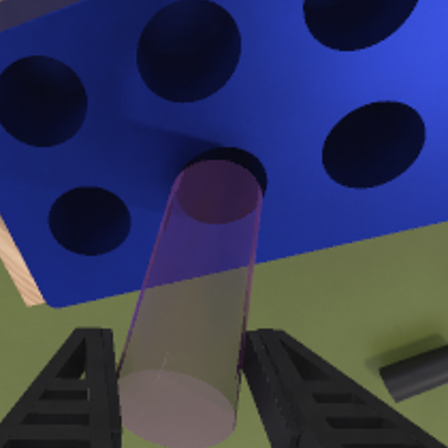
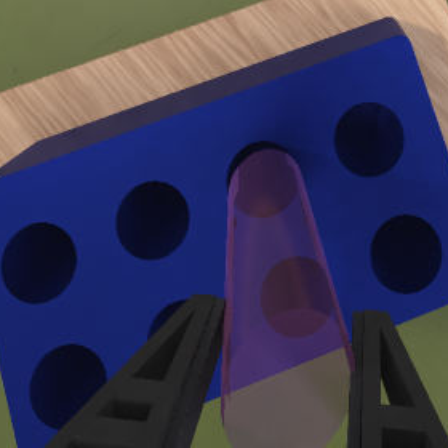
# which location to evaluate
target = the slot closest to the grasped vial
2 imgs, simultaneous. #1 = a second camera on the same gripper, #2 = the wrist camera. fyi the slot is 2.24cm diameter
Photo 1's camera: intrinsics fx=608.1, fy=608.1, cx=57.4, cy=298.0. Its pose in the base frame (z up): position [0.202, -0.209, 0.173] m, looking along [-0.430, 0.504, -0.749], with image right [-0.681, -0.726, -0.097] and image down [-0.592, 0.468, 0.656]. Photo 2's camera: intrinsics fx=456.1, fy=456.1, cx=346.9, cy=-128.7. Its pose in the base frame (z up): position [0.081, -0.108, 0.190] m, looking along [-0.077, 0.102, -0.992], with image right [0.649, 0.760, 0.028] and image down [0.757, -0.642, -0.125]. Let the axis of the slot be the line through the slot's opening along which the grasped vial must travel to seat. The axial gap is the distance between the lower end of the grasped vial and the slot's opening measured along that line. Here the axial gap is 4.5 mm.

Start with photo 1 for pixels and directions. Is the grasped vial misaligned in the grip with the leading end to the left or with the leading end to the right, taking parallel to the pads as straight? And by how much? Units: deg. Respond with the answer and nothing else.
16° right

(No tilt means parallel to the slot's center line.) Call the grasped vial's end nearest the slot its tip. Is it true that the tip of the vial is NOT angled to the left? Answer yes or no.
yes

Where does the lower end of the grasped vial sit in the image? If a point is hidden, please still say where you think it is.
[216, 196]

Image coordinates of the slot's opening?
[220, 187]

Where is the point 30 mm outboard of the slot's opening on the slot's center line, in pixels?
[235, 259]

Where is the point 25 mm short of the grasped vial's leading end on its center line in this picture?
[202, 260]

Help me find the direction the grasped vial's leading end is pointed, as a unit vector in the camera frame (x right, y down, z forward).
[0.29, -0.67, 0.68]

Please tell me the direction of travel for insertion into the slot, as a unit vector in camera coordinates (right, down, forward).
[0.10, -0.66, 0.75]

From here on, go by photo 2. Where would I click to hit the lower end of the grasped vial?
[265, 187]

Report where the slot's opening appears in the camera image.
[262, 179]

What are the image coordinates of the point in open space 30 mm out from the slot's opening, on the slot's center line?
[243, 245]

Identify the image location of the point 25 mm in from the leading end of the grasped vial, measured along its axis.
[271, 236]

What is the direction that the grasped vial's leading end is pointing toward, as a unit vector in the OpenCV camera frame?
[-0.23, 0.17, 0.96]

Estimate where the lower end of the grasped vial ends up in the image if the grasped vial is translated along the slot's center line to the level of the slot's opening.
[268, 179]

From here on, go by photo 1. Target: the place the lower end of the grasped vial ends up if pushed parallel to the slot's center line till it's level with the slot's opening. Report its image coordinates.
[214, 187]

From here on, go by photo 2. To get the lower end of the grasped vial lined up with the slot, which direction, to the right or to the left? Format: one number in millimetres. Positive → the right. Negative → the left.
-1.6

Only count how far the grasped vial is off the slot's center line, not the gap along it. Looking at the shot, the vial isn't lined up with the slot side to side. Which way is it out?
Right
